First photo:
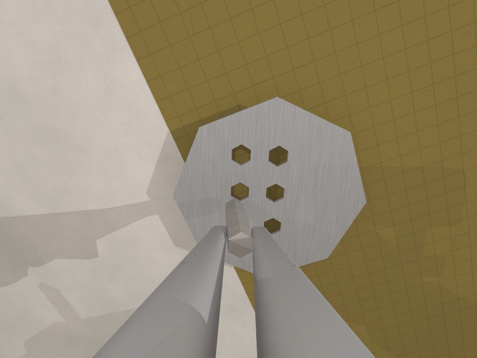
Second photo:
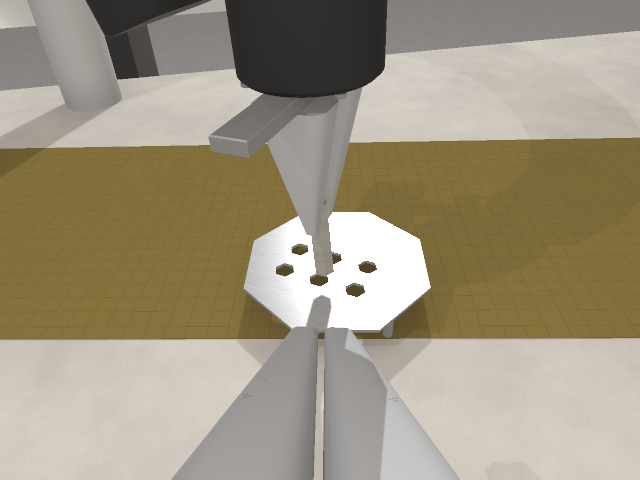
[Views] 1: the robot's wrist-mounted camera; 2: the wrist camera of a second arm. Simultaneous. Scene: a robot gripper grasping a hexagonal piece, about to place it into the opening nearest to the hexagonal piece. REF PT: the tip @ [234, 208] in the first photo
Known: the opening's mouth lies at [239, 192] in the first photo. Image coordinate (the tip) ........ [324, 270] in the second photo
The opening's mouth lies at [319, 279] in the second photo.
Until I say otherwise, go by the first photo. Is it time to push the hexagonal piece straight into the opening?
No. Swing the hexagonal piece's rear end 5° left and 7° farther from the camera, pivoting on its tip. Shift the hexagonal piece 2.6 mm right and 4.8 mm closer to the camera. Then guide it straight in.
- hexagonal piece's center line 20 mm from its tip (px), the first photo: [236, 223]
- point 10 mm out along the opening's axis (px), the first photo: [239, 199]
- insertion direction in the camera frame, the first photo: [0.02, -0.34, 0.94]
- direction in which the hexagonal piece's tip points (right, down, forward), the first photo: [-0.08, -0.23, 0.97]
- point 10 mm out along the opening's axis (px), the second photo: [318, 265]
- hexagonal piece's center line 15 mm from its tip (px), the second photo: [321, 245]
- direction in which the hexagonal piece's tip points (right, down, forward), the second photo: [0.10, 0.85, 0.51]
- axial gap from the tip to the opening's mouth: 10.3 mm
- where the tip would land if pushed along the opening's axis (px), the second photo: [325, 284]
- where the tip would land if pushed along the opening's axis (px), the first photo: [234, 199]
